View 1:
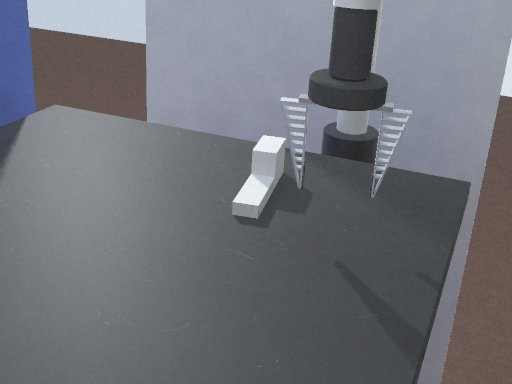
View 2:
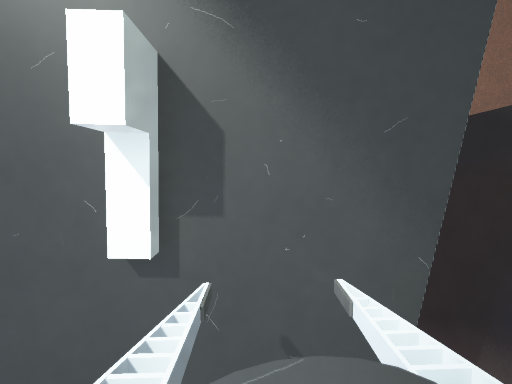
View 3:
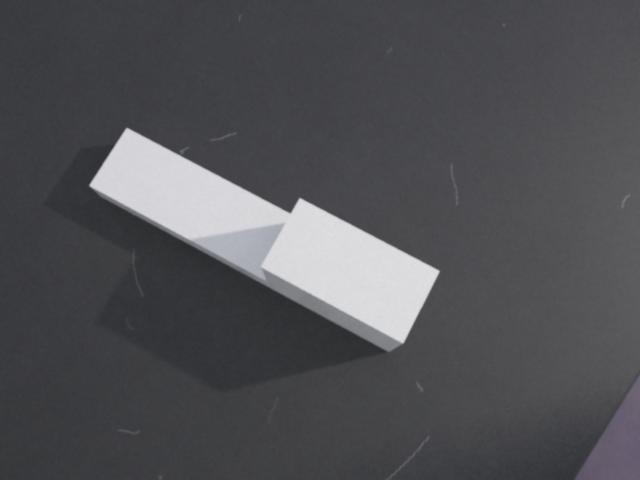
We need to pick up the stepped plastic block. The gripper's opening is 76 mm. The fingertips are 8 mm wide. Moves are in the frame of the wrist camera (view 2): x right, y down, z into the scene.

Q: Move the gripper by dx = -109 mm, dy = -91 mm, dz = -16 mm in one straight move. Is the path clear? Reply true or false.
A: true
